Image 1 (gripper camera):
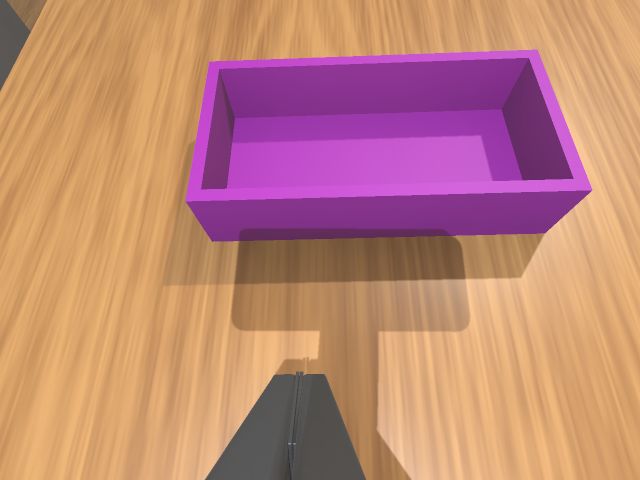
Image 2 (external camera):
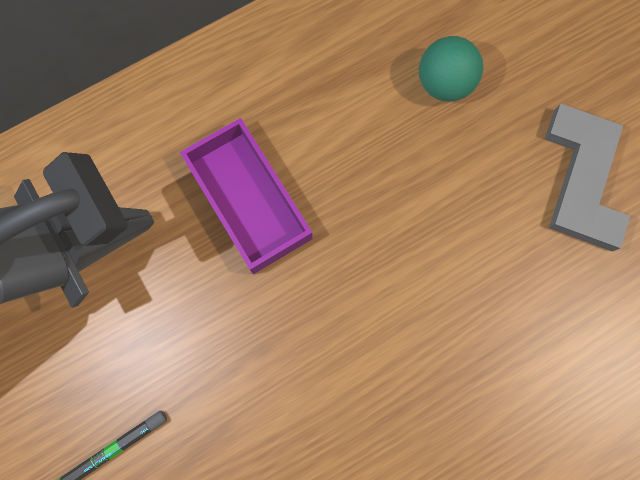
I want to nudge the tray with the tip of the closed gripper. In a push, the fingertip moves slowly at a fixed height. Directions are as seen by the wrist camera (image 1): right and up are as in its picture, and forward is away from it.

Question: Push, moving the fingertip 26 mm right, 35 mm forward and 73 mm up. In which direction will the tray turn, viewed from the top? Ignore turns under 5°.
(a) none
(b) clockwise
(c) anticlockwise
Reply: a

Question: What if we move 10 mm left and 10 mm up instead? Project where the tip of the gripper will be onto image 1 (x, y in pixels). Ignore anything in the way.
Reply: [263, 353]
